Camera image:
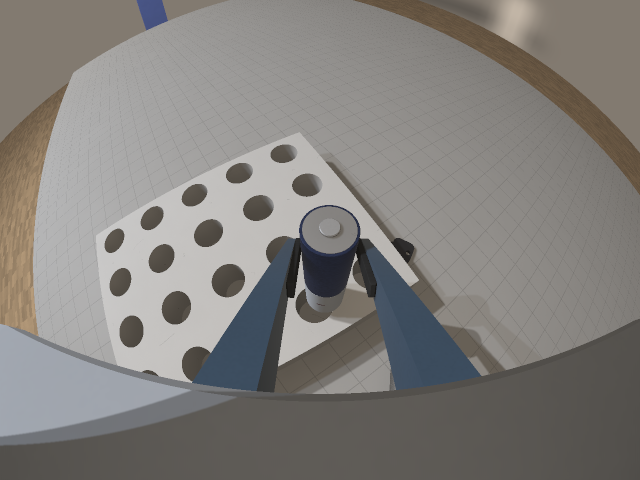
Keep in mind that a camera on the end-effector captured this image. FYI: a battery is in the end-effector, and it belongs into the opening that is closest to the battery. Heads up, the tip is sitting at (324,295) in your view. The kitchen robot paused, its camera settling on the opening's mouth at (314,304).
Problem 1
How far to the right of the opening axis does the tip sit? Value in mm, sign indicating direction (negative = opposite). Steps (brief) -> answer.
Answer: Tip at (324,295), opening at (314,304)
Gap along the axis ≈ 8.5 mm
Pushed straight in, it lands at (324,299)
Its miss has a component of 9.8 px to the right
Scale that way ≈ 1.67 px/mm
Offset = 9.8 / 1.67 = 5.9 mm
So: 5.9
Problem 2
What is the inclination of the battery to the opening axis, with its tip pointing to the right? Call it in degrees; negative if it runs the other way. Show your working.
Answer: Tip at (324,295)
50 mm back along its center line: (327,255)
If it were straight, that would be at (326,260)
The difference has a component of 1.3 px to the right
At about 2.49 px/mm, that's 1.3 / 2.49 = 0.5 mm
Its back end leans asin(0.5 / 50) = 1° that way, so its tip points to the left
So: -1
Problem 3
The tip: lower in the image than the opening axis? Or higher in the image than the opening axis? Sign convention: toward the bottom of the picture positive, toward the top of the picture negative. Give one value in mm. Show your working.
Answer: Tip at (324,295), opening at (314,304)
Gap along the axis ≈ 8.5 mm
Pushed straight in, it lands at (324,299)
Its miss has a component of 5.1 px toward the top of the picture
Scale that way ≈ 1.6 px/mm
Offset = 5.1 / 1.6 = 3.2 mm
So: -3.2
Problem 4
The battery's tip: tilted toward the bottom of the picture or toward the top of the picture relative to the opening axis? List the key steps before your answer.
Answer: Tip at (324,295)
50 mm back along its center line: (327,255)
If it were straight, that would be at (326,260)
The difference has a component of 4.6 px toward the top of the picture
At about 2.28 px/mm, that's 4.6 / 2.28 = 2.0 mm
Its back end leans asin(2.0 / 50) = 2° that way, so its tip points toward the bottom of the picture
So: down
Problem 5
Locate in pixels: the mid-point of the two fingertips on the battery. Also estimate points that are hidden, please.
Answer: (328,243)
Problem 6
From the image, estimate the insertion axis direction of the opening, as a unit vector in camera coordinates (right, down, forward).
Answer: [0.00, 0.47, 0.88]
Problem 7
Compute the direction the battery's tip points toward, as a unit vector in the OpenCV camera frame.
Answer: [-0.01, 0.50, 0.86]
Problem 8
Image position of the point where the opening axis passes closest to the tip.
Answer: (314,300)
